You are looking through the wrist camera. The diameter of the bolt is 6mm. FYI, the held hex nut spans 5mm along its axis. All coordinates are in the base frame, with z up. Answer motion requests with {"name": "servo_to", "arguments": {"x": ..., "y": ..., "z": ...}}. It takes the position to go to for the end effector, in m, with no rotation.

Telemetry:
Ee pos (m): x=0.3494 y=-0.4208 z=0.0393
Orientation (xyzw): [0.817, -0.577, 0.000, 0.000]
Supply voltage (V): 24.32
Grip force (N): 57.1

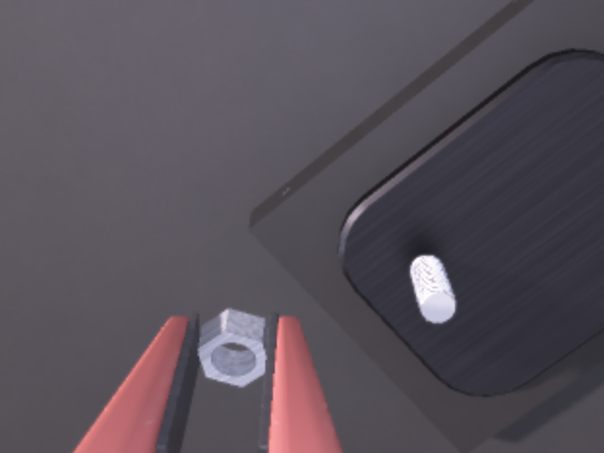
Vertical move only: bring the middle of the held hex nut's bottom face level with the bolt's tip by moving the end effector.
{"name": "servo_to", "arguments": {"x": 0.3494, "y": -0.4208, "z": 0.0291}}
